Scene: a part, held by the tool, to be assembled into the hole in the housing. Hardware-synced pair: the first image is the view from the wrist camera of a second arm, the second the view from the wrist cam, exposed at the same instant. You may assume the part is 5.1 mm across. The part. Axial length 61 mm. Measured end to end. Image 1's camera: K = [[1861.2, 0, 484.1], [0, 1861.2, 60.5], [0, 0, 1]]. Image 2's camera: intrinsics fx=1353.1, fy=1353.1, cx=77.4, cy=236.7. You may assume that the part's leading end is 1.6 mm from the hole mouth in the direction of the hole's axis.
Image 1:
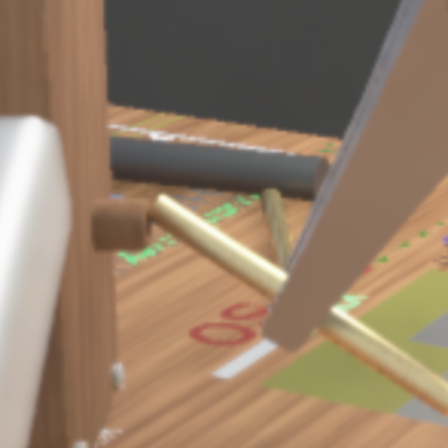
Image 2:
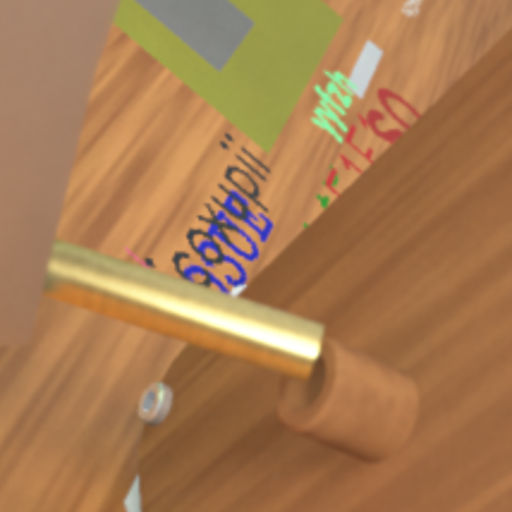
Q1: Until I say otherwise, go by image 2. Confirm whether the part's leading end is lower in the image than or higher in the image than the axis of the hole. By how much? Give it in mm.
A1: Higher, 2.5 mm
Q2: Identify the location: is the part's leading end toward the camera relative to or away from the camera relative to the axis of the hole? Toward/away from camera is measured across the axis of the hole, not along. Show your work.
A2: Image 2: tip at (315, 353), hole at (305, 382)
Image 1: tip at (157, 207), hole at (148, 225)
Let g be the gap along the axis, d the offset away from image 2's camera, and s the offset downward in image 2
s ≈ -2.5 mm
In image 2 it looks 0.2 mm out along the axis: 0.83 g + 0.56 d + 0.01 s = 0.2
In image 1 it looks -2.9 mm across the axis (down is positive): 0.85 d + 0.52 s = -2.9
Solving: g = 1.5 mm, d = -1.9 mm
So: Toward
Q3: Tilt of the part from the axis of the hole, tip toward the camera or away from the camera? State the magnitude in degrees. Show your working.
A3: If it were straight, the part would be seen about 56° from end-on
It's seen about 89° from end-on
Its back end leans 89 - 56 = 33° away from the camera, so its tip points toward the camera
So: Toward, 33°
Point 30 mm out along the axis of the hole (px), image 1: (325, 226)
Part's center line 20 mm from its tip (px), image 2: (92, 280)
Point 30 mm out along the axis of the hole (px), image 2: (6, 251)
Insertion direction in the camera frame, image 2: [0.84, 0.38, 0.39]
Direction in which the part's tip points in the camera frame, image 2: [0.94, 0.30, -0.17]
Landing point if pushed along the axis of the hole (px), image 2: (329, 360)
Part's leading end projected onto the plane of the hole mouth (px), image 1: (147, 207)
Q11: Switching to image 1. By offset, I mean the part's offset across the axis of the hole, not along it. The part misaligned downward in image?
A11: No
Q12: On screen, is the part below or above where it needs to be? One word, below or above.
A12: above
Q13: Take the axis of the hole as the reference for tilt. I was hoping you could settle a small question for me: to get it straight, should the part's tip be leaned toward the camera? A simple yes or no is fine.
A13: Yes
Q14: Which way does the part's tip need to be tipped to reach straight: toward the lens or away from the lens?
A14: Toward the lens, by 14°.
